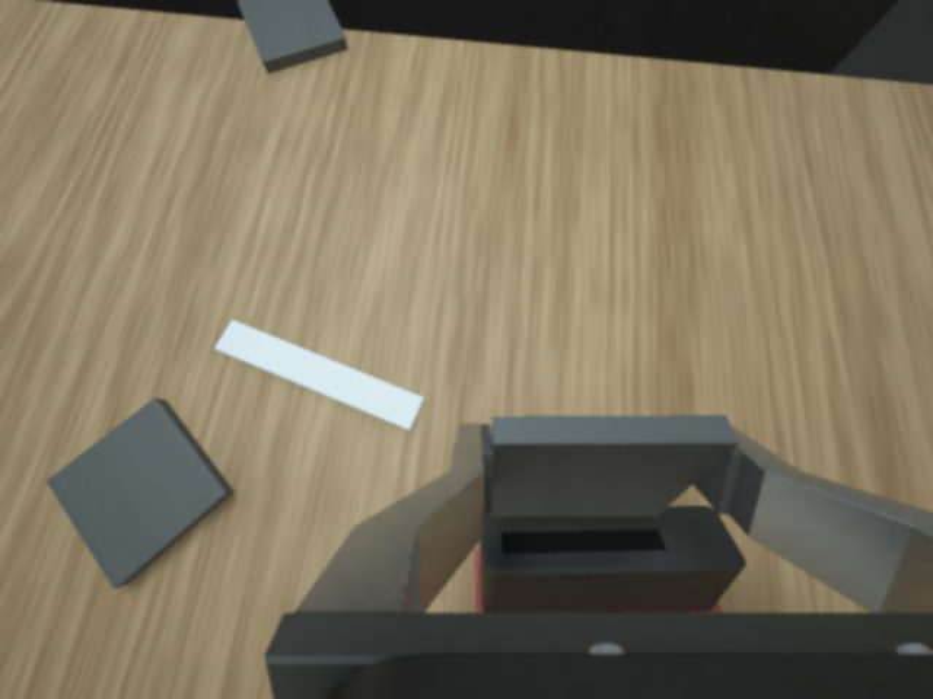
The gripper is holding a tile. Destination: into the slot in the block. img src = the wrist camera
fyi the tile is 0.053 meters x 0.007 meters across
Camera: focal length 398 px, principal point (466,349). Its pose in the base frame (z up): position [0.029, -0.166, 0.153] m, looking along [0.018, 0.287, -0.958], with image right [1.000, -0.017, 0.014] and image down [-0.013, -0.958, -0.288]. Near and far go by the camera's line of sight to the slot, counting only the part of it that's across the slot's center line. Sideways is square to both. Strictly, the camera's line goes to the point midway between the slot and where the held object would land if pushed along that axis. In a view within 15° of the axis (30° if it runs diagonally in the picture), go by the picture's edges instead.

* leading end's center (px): (570,505)
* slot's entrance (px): (582,541)
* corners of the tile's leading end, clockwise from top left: (485,494), (650,493), (657,516), (486,516)
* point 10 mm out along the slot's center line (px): (587,523)
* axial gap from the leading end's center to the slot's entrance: 14.5 mm
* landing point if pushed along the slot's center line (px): (563,530)
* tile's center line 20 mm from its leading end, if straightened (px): (580,463)
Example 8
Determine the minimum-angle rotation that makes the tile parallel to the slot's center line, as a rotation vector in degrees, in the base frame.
[-15, 1, 0]
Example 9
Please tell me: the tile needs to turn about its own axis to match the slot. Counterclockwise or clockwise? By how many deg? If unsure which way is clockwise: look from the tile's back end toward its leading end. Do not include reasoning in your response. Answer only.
1° counterclockwise
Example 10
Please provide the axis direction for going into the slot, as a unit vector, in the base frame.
[0.00, -0.62, -0.78]
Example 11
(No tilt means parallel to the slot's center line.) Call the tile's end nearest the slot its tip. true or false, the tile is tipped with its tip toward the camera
false
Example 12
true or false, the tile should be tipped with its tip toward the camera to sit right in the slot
true
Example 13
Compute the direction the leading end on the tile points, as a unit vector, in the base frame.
[0.01, -0.39, -0.92]
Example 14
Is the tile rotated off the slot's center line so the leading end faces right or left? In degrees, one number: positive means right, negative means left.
-6
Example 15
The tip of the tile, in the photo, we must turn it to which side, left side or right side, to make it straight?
right
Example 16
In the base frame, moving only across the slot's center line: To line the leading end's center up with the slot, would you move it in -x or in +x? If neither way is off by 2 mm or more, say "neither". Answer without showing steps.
+x
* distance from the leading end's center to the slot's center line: 6.5 mm
